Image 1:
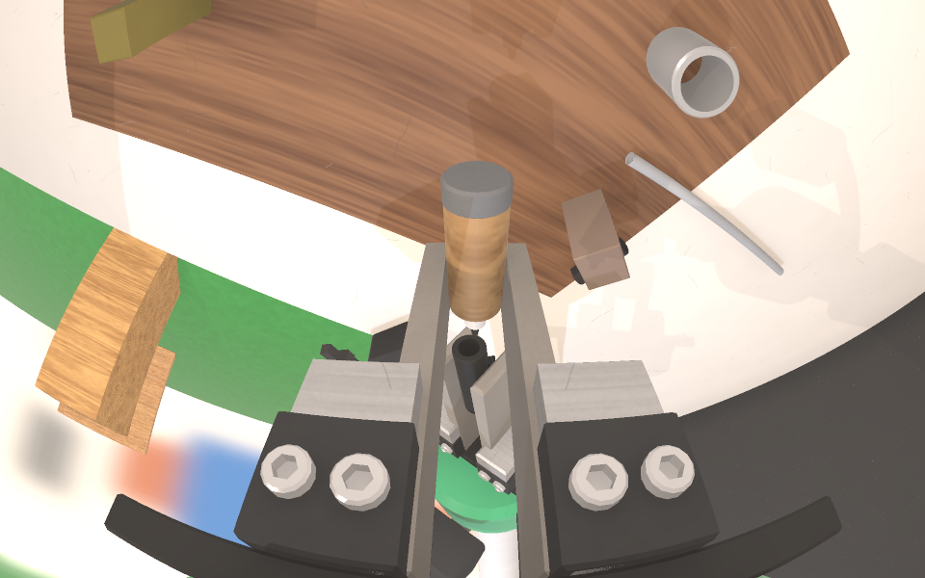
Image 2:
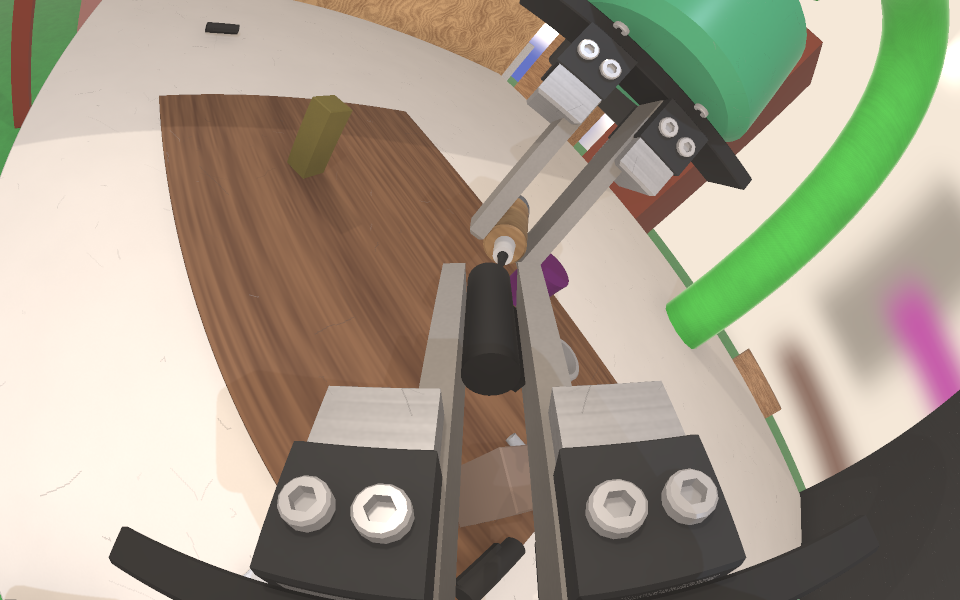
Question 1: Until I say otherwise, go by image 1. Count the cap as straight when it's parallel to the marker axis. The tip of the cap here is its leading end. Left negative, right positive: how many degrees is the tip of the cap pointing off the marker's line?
-6.1°

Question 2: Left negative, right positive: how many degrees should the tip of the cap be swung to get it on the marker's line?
6.1°

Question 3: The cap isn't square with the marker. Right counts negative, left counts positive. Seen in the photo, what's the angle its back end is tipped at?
-6.1°

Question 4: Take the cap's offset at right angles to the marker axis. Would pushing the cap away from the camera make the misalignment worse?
Yes

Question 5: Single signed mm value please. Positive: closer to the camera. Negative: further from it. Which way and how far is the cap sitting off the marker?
-1.5

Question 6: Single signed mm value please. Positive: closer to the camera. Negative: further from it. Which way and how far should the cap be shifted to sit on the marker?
1.5

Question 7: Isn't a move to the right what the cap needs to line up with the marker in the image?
Yes

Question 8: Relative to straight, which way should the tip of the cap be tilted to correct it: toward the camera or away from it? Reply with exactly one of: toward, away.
toward

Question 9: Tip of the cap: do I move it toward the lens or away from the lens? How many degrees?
Toward the lens, 3.9°

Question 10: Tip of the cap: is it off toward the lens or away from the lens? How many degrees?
Away from the lens, 3.9°
